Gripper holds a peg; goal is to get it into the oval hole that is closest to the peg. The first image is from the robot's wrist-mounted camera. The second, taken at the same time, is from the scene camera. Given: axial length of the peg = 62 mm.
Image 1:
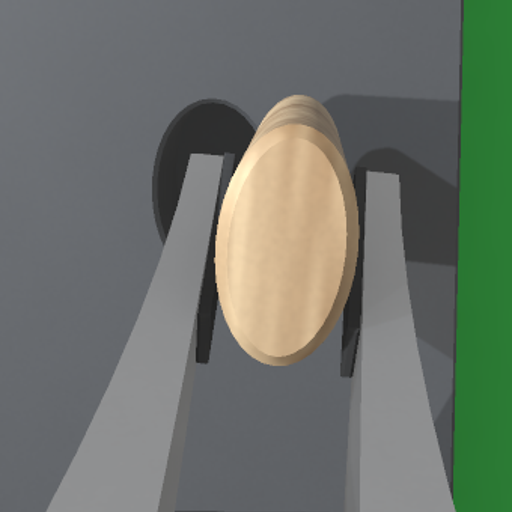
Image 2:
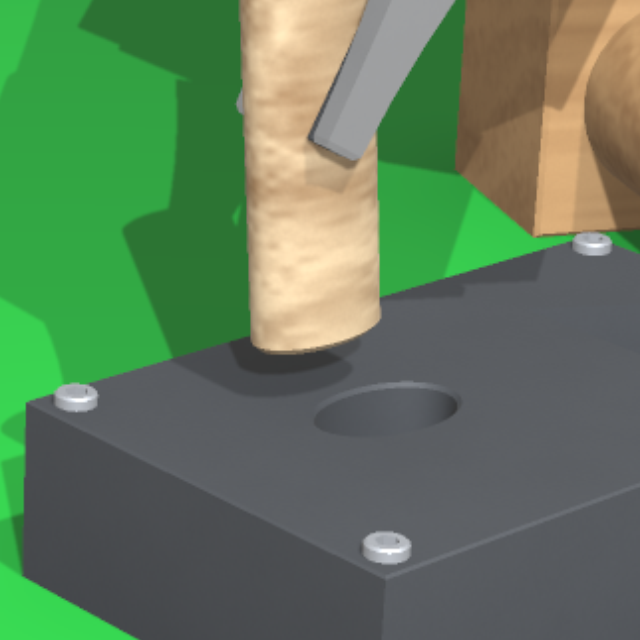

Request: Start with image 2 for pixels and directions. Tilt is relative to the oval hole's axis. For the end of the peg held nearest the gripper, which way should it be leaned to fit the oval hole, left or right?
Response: right

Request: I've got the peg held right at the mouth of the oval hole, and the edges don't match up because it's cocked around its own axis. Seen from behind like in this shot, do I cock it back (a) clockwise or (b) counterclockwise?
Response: b

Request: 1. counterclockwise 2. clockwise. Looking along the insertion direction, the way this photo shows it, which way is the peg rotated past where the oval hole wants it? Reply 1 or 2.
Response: 2

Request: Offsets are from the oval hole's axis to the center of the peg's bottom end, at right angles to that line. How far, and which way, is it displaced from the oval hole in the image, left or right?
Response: 12 mm left

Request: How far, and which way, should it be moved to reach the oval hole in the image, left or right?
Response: 12 mm right

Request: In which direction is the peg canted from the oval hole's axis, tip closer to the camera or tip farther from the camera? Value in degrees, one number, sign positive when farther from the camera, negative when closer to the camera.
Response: 1

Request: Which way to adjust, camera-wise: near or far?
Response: Near.
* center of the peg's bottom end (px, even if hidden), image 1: (294, 177)
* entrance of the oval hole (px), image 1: (213, 193)
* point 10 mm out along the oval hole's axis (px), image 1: (205, 206)
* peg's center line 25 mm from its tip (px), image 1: (291, 200)
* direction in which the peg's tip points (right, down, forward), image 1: [-0.04, -0.13, 0.99]
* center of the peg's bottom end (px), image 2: (316, 335)
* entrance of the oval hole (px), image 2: (386, 408)
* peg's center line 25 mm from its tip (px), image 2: (312, 184)
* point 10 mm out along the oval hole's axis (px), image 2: (390, 349)
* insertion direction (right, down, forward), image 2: [-0.04, 0.92, 0.38]
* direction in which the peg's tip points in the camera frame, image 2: [0.04, 0.92, 0.39]
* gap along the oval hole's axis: 9 mm
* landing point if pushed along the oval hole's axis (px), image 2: (313, 390)
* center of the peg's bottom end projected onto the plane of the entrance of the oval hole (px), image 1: (297, 167)
